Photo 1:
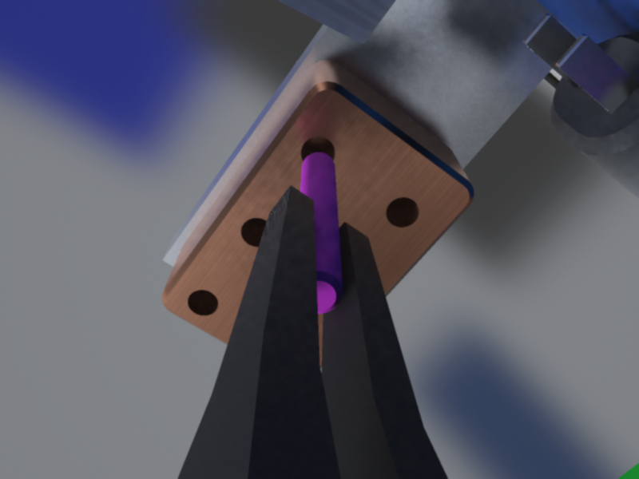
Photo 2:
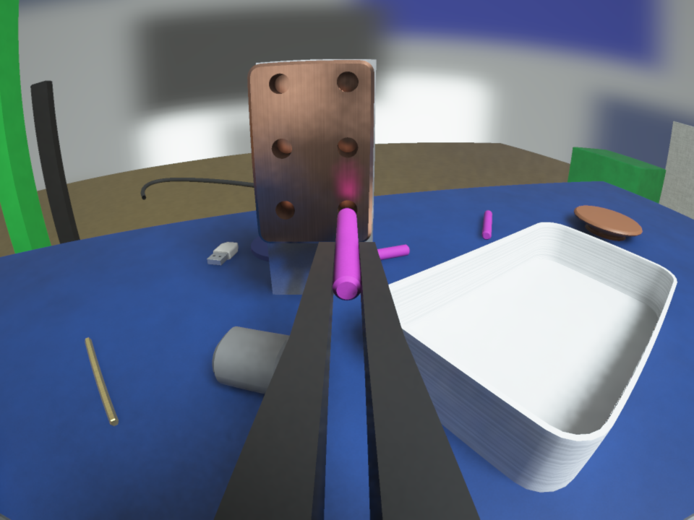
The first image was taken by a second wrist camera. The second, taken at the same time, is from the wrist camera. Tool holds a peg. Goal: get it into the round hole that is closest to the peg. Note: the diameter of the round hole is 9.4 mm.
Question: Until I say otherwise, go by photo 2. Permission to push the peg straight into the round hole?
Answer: Yes. It's lined up and straight, so push it straight in.
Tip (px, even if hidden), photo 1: (318, 166)
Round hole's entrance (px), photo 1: (318, 153)
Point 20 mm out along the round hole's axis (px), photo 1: (317, 180)
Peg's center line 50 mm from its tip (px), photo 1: (318, 259)
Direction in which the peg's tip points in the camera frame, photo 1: [0.00, -0.45, 0.89]
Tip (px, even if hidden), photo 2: (347, 216)
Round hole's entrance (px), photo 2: (347, 209)
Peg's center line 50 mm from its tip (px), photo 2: (347, 269)
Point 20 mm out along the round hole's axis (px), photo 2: (347, 225)
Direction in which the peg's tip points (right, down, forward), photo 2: [0.00, -0.45, 0.89]
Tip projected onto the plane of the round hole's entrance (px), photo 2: (347, 209)
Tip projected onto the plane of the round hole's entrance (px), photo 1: (318, 154)
